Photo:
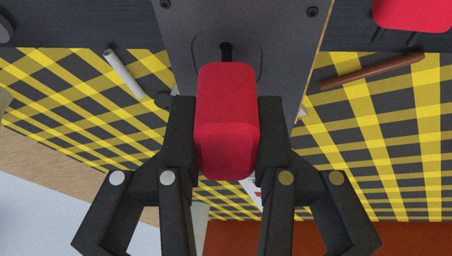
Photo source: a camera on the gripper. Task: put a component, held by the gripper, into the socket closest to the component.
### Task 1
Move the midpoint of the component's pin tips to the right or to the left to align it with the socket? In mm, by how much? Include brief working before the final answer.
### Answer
Leading end at (226, 65), socket at (227, 62)
Gap along the axis ≈ 1.5 mm
Pushed straight in, it lands at (227, 63)
Its miss has a component of 0.1 px to the right
Scale that way ≈ 2.21 px/mm
Offset = 0.1 / 2.21 = 0.0 mm
Final answer: 0.0 mm
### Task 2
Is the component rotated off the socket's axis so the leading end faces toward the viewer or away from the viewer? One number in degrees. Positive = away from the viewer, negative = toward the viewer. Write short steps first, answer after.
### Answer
If it were straight, the component would be seen about 49° from end-on
It's seen about 42° from end-on
Its back end leans 49 - 42 = 7° toward the viewer, so its leading end points away from the viewer
Final answer: +7
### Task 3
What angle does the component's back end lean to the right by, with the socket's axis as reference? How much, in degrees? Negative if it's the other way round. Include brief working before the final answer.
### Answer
Leading end at (226, 65)
30 mm back along its center line: (226, 118)
If it were straight, that would be at (216, 122)
The difference has a component of 9.5 px to the right
At about 2.53 px/mm, that's 9.5 / 2.53 = 3.8 mm
Its back end leans asin(3.8 / 30) = 7° that way, so its leading end points to the left
Final answer: +7
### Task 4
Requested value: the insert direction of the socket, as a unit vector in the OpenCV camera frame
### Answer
[0.14, -0.86, 0.49]
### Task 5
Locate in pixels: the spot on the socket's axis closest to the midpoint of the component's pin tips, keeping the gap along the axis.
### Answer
(226, 65)
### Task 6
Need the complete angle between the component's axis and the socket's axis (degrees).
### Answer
10
